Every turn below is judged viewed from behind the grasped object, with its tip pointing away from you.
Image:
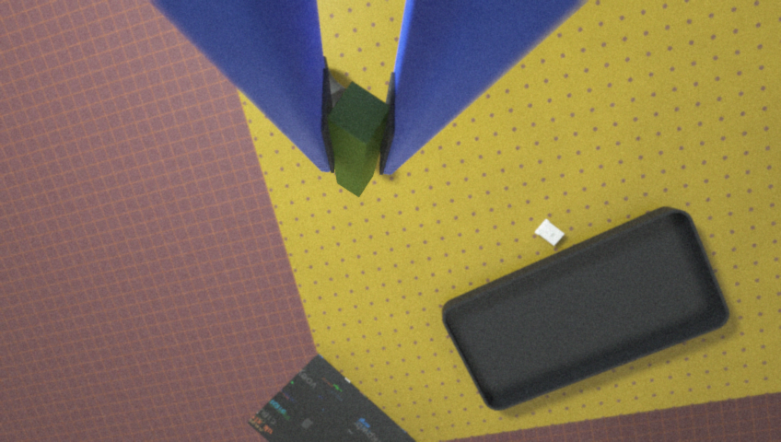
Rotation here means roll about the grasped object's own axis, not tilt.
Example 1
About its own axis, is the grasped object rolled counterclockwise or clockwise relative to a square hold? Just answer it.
clockwise
